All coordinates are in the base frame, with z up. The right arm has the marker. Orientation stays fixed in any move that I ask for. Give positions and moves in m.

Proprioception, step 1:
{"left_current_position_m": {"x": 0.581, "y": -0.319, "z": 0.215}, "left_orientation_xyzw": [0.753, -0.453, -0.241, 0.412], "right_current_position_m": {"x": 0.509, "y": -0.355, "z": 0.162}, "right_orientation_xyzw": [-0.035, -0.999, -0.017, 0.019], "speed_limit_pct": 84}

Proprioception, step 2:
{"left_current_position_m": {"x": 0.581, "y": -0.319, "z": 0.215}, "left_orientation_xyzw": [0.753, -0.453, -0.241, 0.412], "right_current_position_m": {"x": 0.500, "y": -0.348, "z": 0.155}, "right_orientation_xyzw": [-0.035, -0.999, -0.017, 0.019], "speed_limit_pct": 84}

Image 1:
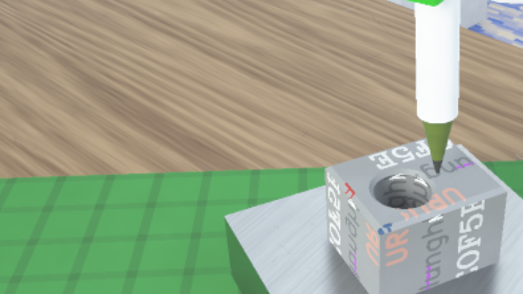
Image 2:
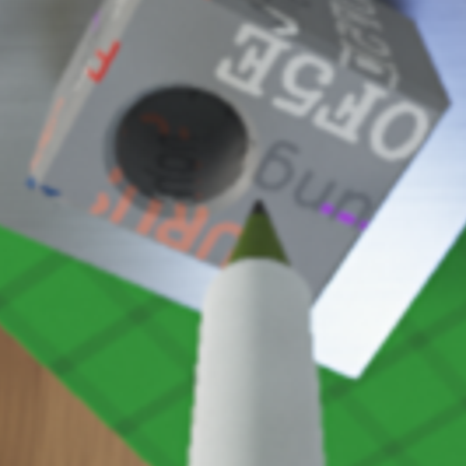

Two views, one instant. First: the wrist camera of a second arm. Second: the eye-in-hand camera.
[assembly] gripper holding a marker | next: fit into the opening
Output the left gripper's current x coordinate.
0.581 m

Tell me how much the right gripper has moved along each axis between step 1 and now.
{"x": -0.009, "y": 0.007, "z": -0.007}
